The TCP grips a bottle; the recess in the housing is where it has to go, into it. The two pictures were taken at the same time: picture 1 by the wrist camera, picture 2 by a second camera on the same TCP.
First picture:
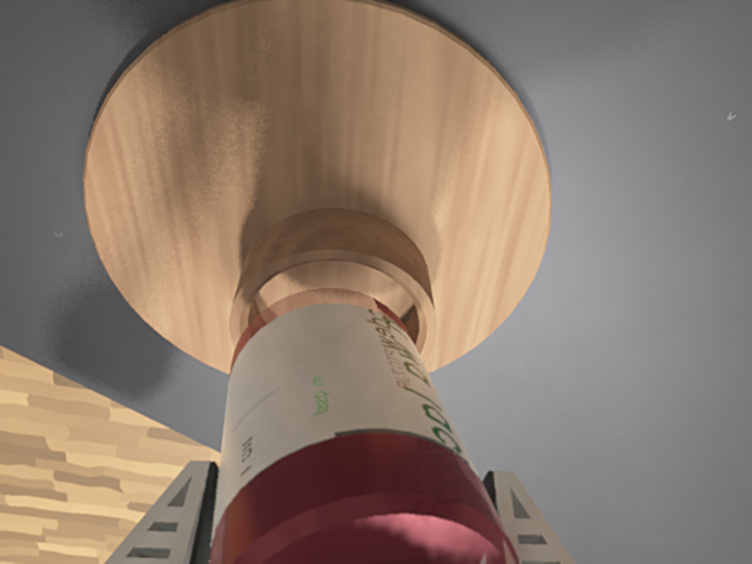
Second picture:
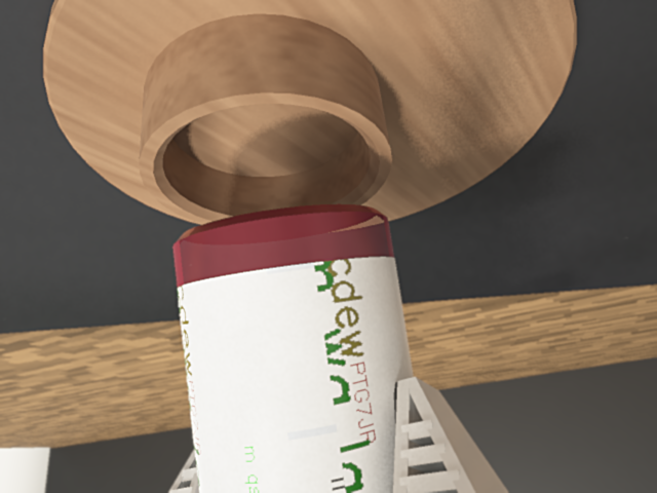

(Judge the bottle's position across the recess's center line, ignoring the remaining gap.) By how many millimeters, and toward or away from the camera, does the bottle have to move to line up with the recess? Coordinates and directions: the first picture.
1 mm away from the camera.
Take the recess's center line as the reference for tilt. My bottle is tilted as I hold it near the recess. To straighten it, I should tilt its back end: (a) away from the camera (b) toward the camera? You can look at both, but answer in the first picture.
a
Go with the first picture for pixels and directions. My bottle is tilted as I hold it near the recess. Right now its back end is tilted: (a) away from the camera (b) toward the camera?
b
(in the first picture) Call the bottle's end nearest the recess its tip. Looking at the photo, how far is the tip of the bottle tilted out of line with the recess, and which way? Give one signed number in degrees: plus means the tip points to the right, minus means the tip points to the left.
-7.6°
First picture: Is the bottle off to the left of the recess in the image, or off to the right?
It's off to the left.
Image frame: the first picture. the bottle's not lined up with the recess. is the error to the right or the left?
to the left
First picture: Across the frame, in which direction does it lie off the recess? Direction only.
left
